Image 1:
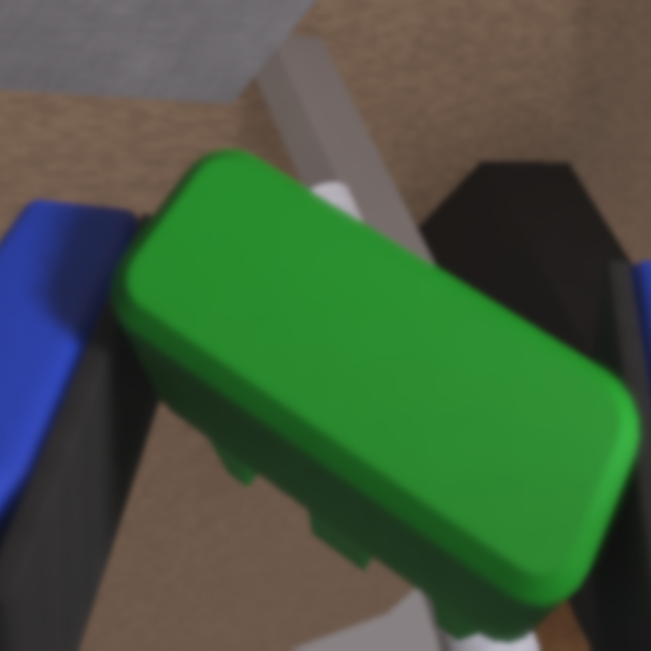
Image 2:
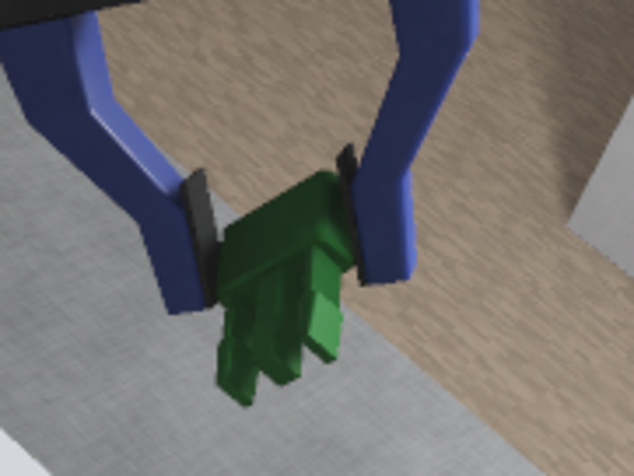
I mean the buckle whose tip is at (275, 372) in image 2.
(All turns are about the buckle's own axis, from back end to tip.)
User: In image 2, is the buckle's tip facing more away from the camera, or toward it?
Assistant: Toward
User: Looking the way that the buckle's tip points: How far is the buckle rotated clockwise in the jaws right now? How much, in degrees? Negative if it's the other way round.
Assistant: 25.4
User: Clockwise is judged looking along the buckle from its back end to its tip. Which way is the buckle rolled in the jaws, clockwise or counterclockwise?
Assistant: Clockwise
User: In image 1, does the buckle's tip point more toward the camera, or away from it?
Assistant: Away
